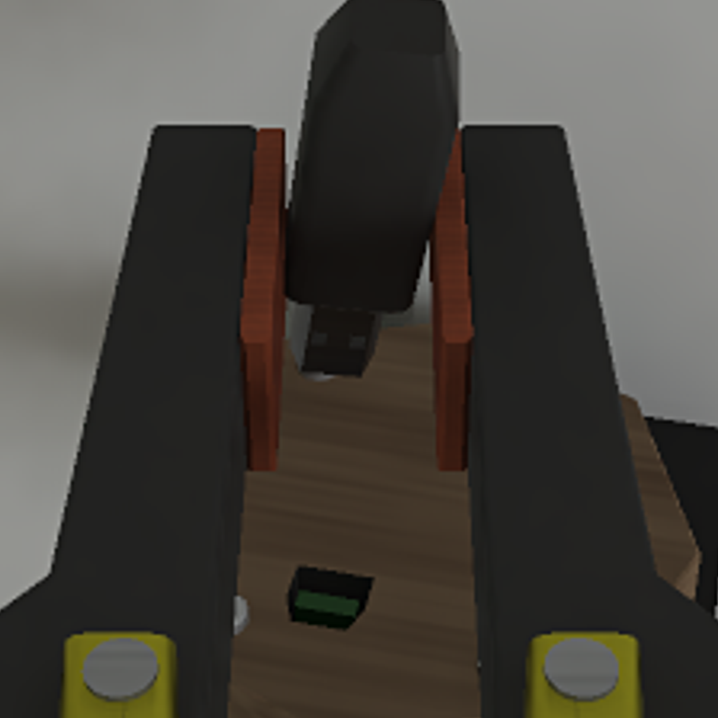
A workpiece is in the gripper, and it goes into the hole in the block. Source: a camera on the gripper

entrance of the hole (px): (327, 598)
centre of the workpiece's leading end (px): (331, 344)
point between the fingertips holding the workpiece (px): (358, 192)
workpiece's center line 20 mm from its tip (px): (360, 207)
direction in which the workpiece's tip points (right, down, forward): [-0.14, 0.63, 0.77]
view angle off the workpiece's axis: 37°
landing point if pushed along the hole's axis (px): (336, 580)

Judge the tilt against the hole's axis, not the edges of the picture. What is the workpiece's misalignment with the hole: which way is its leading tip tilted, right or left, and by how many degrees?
Left, 7 degrees

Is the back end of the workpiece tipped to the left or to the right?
right

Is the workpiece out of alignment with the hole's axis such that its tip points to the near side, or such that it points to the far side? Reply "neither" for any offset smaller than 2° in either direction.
far side

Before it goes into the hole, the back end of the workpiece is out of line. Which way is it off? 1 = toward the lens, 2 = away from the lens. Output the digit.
1

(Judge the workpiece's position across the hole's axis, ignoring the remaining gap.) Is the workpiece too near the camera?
No

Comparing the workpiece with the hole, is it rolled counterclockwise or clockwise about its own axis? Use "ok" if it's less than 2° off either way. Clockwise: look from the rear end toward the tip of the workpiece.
counterclockwise

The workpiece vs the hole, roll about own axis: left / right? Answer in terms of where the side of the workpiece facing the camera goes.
right
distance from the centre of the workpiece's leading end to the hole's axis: 2.6 mm
